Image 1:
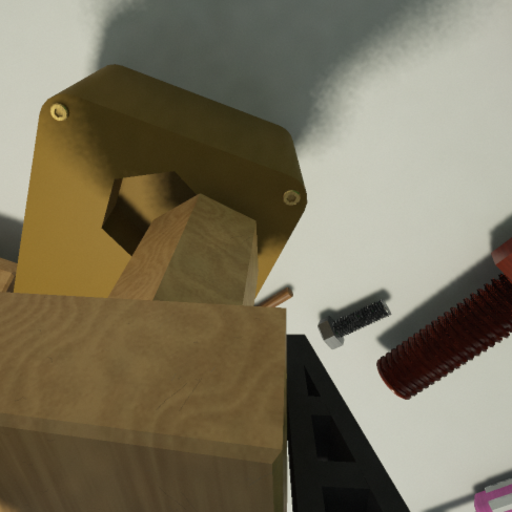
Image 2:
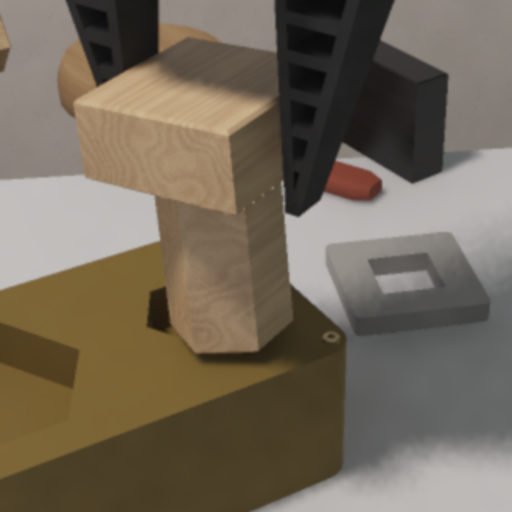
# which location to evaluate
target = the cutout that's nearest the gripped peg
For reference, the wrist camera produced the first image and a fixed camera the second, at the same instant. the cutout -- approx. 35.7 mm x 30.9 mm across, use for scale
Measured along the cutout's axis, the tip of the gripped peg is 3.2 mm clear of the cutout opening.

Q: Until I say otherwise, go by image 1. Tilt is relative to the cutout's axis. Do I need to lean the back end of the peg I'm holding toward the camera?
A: Yes.
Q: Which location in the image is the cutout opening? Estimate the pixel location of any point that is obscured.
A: [157, 222]
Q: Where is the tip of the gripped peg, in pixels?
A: [207, 243]
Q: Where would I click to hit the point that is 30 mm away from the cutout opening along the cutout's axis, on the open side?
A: [131, 286]
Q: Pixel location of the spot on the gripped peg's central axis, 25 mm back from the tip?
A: [187, 300]
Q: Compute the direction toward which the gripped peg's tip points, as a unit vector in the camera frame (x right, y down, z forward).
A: [0.19, -0.48, 0.85]
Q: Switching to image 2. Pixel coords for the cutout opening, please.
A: [202, 308]
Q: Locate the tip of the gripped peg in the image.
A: [232, 325]
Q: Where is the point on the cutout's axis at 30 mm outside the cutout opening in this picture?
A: [199, 218]
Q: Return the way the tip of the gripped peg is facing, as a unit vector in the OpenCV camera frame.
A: [0.07, 0.89, 0.45]
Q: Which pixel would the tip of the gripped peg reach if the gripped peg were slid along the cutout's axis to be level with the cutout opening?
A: [232, 334]
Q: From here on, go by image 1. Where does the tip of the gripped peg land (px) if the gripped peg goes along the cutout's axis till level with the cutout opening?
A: [208, 237]
